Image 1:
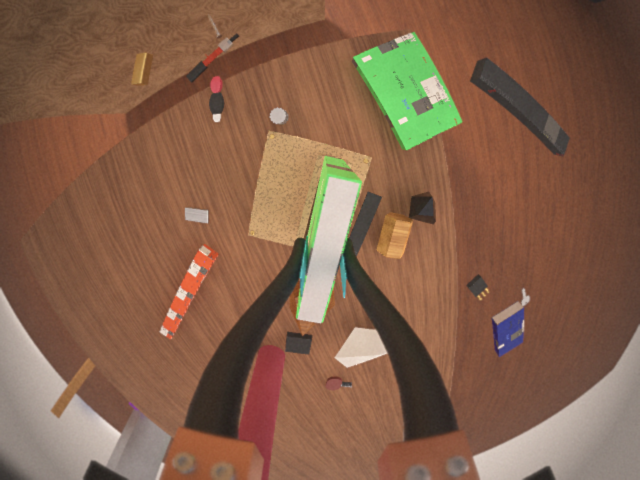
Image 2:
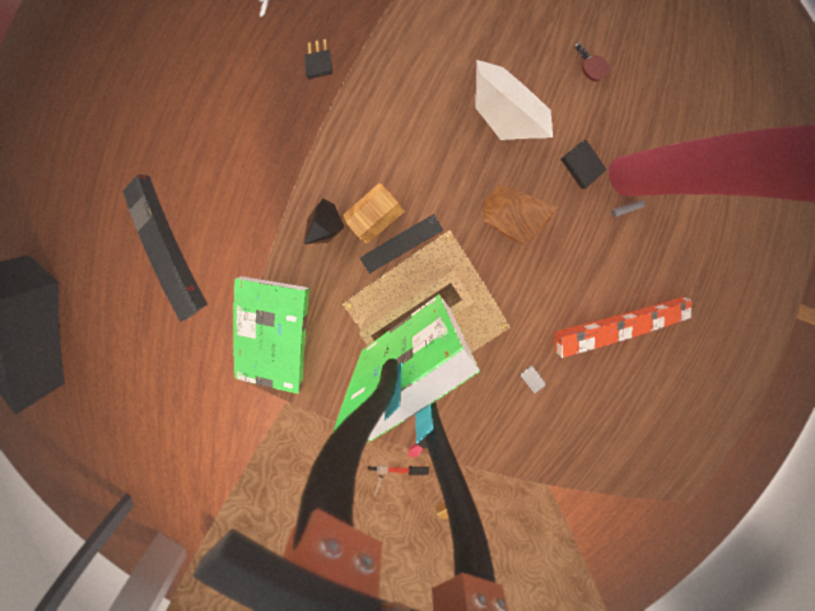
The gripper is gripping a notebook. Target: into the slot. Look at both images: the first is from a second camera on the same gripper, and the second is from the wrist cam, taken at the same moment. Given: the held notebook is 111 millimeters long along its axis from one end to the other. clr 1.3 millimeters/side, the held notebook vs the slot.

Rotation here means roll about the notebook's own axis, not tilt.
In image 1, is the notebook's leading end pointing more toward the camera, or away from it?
away

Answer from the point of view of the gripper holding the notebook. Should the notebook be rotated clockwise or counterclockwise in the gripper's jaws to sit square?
counterclockwise

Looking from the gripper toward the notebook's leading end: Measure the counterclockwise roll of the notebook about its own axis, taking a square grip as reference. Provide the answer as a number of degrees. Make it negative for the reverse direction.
-12
